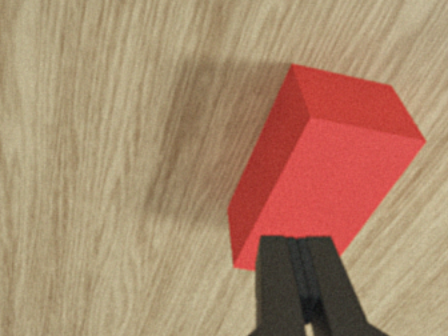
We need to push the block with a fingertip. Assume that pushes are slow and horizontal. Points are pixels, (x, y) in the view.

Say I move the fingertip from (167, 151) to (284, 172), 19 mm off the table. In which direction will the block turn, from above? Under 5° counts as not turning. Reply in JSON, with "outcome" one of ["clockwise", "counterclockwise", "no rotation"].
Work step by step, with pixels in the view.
In the view, it goes mostly right.
The center of mass is at (308, 181). Projected to the push's height, it's at (307, 177).
The push's line passes through the center of mass.
Pushing right, through the center of mass, slides it with almost no turn.
Answer: {"outcome": "no rotation"}
